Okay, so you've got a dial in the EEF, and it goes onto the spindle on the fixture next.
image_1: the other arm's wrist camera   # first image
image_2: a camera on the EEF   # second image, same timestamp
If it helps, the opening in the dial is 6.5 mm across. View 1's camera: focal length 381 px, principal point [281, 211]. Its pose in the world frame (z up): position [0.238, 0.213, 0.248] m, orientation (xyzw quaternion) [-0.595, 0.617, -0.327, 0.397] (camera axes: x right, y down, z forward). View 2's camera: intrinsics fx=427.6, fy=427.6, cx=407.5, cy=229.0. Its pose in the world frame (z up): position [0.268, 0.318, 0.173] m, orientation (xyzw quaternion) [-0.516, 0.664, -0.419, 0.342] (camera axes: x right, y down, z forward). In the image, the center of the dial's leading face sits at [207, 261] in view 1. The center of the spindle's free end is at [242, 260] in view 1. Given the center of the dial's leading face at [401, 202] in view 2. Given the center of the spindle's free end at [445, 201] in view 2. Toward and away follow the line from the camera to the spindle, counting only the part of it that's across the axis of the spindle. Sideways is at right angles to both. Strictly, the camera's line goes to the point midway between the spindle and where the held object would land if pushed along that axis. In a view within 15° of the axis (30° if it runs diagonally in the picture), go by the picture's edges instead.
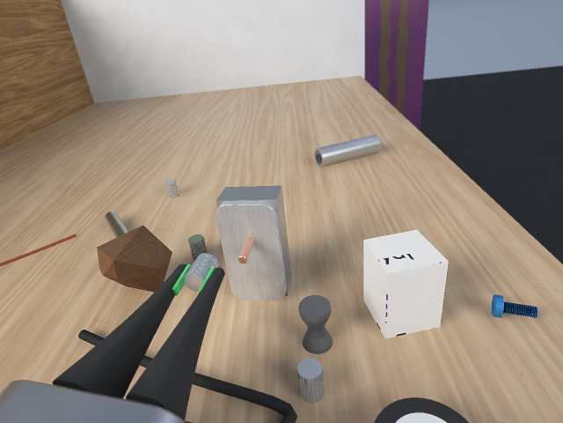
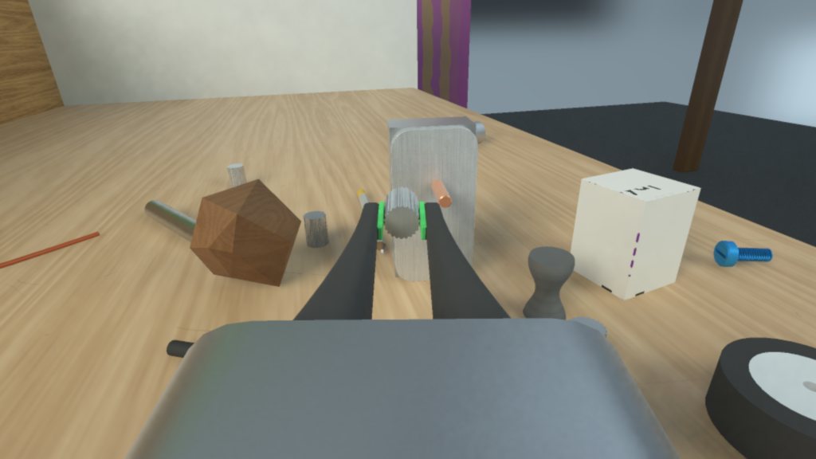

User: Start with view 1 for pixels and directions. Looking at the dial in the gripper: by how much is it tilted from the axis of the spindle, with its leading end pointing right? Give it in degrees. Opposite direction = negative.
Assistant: 3

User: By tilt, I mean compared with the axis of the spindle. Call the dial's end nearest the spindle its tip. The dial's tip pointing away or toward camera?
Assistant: toward

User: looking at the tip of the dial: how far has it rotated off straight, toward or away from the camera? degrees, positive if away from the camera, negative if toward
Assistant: -4°

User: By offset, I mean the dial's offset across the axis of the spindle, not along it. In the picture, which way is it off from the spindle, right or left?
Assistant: left
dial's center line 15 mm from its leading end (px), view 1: [198, 276]
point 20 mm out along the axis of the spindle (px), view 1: [234, 279]
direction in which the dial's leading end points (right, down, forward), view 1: [0.23, -0.51, 0.83]
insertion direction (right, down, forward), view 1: [0.16, -0.48, 0.86]
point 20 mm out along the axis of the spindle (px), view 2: [453, 218]
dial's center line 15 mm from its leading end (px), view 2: [401, 216]
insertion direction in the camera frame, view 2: [-0.10, -0.41, 0.91]
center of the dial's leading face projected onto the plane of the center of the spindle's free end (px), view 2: [400, 196]
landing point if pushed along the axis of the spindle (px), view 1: [211, 255]

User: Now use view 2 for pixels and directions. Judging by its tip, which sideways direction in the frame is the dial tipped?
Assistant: Right

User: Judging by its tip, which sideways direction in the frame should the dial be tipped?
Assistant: Left
